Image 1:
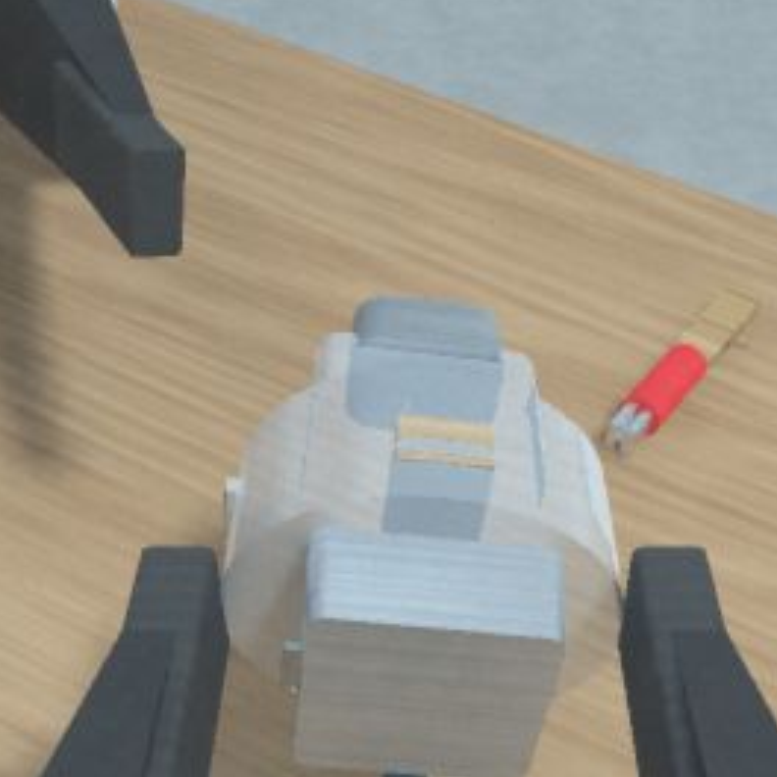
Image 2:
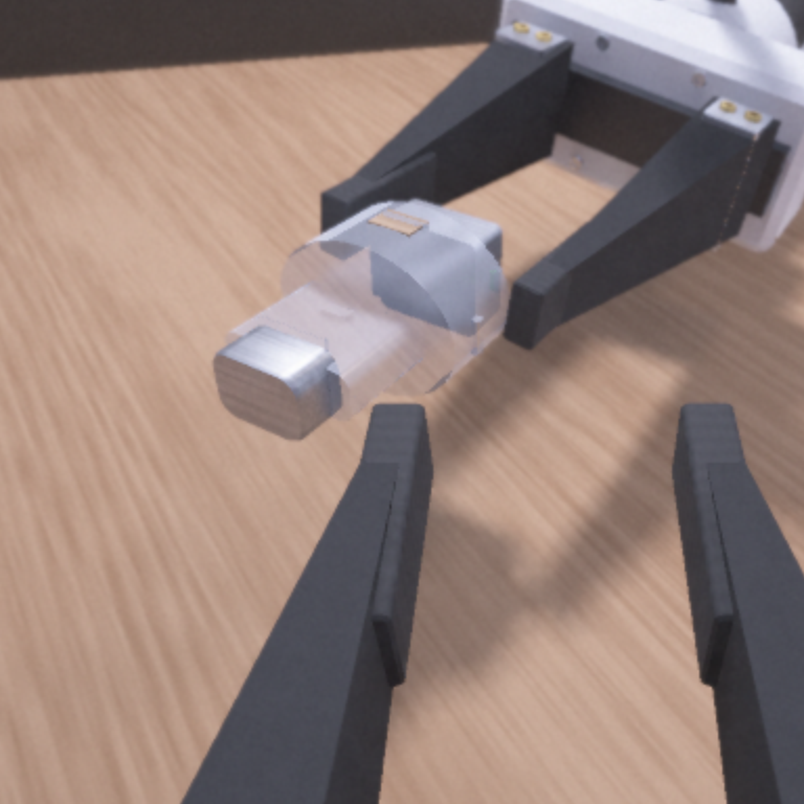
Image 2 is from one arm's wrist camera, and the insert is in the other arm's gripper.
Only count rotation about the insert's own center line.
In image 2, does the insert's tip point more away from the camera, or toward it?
toward
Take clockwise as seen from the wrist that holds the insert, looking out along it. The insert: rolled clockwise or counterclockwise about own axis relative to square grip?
clockwise
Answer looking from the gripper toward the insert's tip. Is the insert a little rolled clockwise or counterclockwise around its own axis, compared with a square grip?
clockwise
